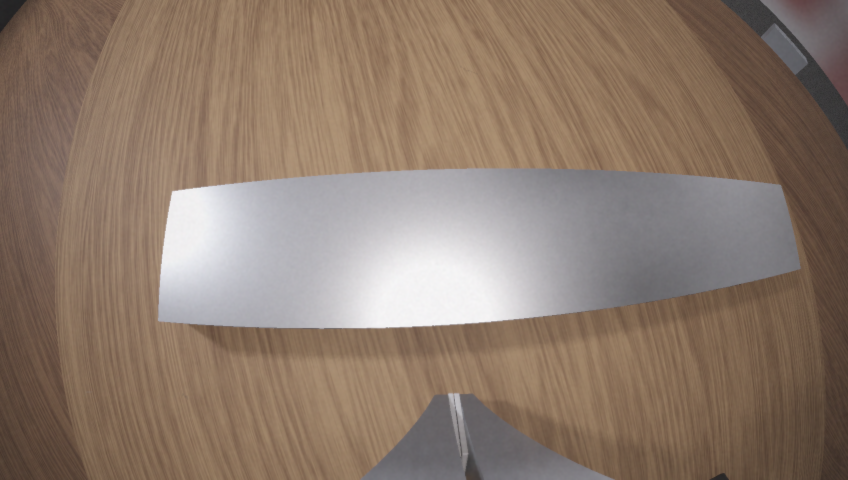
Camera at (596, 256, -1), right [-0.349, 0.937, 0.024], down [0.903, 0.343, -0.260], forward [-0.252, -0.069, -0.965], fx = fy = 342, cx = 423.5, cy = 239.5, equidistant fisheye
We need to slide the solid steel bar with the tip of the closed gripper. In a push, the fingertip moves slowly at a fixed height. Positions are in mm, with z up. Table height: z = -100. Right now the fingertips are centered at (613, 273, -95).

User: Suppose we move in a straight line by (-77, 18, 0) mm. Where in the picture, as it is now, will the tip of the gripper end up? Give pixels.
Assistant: (579, 184)

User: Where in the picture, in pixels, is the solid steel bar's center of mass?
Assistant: (577, 242)

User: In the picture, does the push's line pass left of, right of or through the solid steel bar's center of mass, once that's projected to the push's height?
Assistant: Left of it

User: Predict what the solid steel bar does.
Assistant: It slides, and turns clockwise by about 10° (seen from above).
